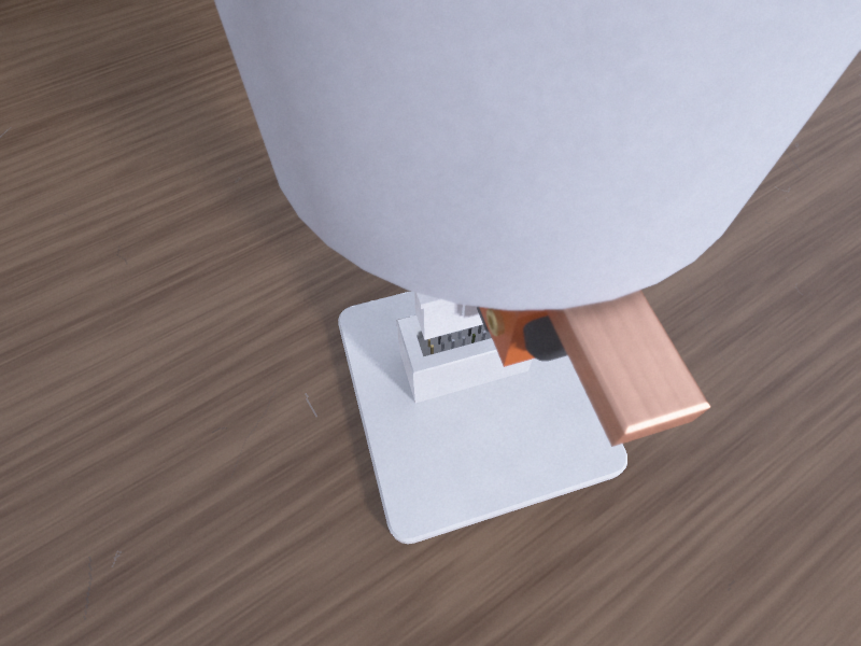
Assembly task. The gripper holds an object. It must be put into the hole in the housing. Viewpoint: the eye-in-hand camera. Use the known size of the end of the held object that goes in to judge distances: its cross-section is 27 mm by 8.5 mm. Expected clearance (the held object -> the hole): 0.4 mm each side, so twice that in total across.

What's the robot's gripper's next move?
It's lined up and straight, so push it straight in.
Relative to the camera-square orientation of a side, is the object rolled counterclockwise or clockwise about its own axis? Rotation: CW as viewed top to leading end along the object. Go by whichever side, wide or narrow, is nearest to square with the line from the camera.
counterclockwise
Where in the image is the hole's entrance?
(467, 328)
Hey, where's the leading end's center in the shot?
(469, 313)
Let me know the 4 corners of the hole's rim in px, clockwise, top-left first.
(413, 327), (508, 302), (521, 330), (423, 356)
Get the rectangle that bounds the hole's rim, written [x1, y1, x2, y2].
[413, 302, 521, 356]
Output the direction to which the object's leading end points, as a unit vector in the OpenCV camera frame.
[0.00, 0.50, 0.87]
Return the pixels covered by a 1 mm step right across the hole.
3.7
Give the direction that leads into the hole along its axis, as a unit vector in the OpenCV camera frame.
[0.00, 0.50, 0.87]
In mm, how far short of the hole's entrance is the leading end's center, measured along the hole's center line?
8.3 mm
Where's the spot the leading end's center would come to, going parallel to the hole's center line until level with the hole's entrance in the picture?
(468, 328)
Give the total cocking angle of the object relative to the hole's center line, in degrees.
0
